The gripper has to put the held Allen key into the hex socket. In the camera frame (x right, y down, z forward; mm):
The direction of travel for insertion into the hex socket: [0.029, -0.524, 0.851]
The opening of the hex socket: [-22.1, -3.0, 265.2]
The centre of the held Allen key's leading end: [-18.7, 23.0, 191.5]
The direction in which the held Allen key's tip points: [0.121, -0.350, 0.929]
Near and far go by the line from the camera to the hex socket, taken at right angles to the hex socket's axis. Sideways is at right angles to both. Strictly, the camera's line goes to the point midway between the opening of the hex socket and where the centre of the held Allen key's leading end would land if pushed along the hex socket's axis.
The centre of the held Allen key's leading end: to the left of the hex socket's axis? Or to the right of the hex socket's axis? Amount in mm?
right, 2 mm
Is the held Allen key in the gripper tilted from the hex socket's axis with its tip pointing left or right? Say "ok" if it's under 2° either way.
right
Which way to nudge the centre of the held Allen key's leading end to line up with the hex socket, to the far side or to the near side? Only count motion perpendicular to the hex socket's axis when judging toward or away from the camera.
far side
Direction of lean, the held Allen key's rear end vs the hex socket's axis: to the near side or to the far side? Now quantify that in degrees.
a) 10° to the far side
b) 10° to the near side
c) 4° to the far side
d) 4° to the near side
b
